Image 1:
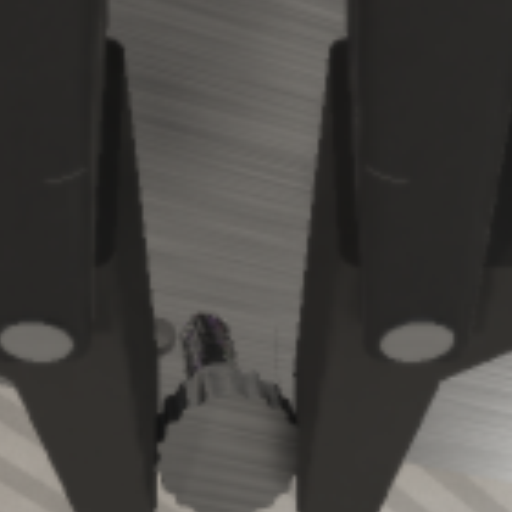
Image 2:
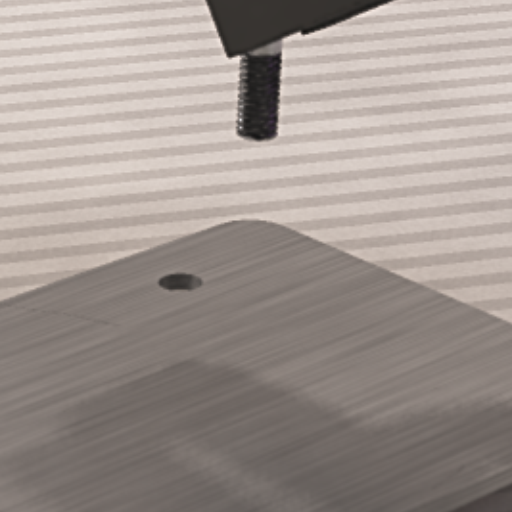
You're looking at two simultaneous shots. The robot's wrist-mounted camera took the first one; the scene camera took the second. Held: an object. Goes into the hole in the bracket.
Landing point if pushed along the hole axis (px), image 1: [178, 238]
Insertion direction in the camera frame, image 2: [0.00, 0.90, 0.44]
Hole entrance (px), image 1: [154, 337]
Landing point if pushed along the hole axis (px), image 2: [254, 313]
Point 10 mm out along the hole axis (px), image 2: [180, 219]
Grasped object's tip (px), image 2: [256, 134]
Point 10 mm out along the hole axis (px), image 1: [161, 372]
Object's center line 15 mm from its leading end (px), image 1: [218, 399]
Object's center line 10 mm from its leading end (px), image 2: [260, 66]

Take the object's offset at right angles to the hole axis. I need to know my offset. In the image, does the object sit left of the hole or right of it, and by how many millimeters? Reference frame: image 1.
Right of it, 6 mm

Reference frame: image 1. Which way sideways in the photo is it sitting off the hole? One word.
right
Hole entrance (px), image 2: [180, 282]
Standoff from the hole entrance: 0.027 m
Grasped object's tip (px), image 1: [205, 334]

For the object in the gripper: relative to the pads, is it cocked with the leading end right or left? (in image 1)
Left

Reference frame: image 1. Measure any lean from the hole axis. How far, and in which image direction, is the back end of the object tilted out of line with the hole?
2° to the left

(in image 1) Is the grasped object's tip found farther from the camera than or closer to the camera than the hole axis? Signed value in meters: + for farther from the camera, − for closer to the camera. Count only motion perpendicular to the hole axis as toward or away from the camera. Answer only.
-0.014

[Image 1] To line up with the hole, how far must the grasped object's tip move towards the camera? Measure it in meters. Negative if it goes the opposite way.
-0.014
